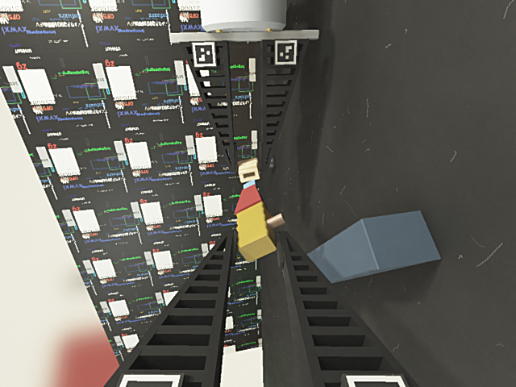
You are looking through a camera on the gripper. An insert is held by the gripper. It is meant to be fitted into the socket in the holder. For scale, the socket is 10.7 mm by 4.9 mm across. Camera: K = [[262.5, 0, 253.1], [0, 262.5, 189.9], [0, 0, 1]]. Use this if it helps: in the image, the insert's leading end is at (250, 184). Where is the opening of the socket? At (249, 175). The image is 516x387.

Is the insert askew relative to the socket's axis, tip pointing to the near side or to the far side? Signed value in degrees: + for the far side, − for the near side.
-2.4

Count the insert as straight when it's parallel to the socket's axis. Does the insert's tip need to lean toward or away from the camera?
It needs to lean away from the camera.

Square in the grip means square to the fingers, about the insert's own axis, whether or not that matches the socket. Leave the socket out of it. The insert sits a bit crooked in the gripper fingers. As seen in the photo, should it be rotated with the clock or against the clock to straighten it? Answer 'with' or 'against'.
with

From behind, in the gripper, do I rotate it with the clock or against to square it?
with

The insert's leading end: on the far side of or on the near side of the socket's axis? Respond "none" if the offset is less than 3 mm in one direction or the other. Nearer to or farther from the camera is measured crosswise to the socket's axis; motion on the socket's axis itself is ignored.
none

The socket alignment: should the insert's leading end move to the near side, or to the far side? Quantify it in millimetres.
Near side, 1 mm

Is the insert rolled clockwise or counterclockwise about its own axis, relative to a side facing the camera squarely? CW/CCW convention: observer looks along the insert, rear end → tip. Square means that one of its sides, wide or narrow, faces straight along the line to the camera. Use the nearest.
Counterclockwise

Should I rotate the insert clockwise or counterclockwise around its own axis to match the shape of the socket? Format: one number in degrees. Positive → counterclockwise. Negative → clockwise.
-15.9

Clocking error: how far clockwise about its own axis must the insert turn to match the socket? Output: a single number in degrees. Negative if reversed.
15.9

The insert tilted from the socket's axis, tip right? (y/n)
No

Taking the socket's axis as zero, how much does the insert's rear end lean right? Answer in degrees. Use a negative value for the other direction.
1.9

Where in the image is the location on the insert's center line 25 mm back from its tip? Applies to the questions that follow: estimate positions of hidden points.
(251, 199)

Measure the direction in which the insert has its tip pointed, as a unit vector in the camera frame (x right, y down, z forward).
[-0.06, -0.47, 0.88]

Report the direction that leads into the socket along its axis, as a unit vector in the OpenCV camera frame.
[-0.03, -0.44, 0.90]

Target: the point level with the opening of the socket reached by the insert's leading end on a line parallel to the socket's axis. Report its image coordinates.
(249, 176)
